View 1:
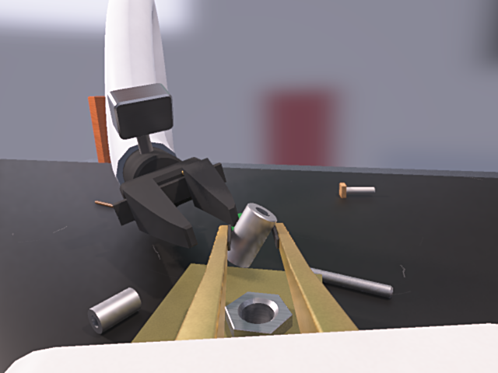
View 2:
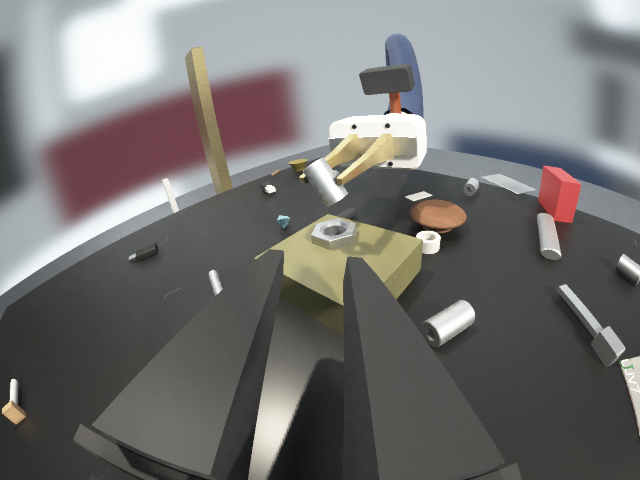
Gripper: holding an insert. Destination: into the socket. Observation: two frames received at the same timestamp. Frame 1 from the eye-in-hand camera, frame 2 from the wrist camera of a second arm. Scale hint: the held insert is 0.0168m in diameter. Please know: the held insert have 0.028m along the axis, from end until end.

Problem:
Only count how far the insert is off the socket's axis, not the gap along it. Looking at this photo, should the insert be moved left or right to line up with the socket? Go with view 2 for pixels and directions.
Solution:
It should be moved left.
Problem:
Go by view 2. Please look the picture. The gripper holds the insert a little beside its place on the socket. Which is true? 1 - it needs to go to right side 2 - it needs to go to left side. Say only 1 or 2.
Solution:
2
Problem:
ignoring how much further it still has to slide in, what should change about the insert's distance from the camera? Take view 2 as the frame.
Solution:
make it farther
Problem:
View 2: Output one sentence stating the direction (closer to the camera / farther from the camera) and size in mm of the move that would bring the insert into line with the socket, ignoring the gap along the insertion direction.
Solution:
Move it 12 mm farther from the camera.
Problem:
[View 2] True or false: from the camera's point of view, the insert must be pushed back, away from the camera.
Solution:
True
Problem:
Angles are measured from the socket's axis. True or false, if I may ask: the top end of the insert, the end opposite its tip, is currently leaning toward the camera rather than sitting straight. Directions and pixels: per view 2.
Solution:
False
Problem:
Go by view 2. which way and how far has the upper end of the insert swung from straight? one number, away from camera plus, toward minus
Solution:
+16°
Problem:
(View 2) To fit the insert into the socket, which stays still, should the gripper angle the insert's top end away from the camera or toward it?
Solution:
Angle the top end 16 degrees toward the camera.
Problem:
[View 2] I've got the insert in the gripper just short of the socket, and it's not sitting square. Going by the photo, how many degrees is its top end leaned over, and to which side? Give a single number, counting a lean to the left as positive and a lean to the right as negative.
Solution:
26°
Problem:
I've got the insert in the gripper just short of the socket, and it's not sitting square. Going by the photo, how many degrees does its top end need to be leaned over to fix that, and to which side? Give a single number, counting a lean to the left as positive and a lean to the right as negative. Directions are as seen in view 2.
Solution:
-26°
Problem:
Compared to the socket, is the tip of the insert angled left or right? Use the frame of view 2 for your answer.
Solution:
Right.
